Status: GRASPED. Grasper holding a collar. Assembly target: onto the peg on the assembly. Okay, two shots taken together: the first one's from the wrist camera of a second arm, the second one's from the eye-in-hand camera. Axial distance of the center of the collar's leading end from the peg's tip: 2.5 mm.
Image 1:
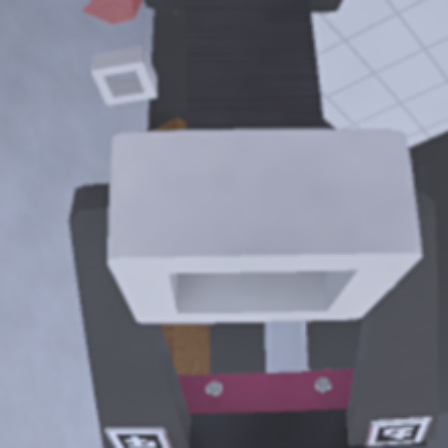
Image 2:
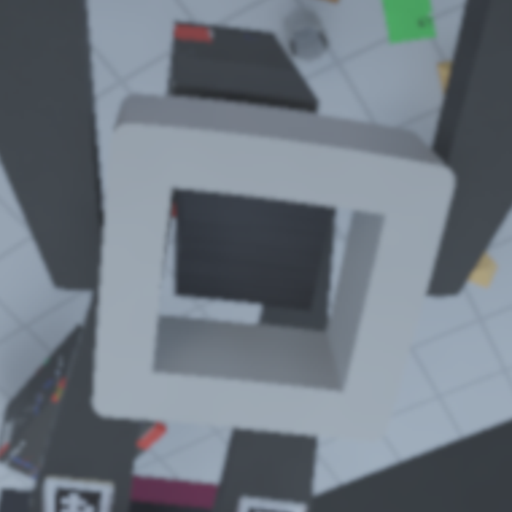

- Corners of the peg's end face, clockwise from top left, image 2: (188, 165), (336, 183), (310, 311), (173, 296)
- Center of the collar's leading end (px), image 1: (253, 187)
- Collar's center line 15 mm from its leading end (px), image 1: (257, 270)
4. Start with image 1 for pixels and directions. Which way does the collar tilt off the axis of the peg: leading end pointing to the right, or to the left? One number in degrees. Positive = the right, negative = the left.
0
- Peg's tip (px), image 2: (252, 240)
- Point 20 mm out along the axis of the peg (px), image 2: (262, 292)
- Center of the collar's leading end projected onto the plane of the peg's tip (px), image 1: (253, 174)
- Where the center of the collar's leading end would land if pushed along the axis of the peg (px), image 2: (253, 237)
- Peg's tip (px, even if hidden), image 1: (253, 173)
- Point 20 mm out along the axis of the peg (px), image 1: (257, 284)
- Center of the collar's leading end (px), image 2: (254, 243)
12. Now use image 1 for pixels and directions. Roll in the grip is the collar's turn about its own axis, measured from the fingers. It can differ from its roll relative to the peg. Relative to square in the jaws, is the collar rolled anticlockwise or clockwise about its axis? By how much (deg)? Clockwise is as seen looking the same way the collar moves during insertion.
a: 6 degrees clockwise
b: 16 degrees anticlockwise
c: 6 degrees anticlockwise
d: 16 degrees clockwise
a
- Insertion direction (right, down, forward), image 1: [0.00, -0.95, 0.31]
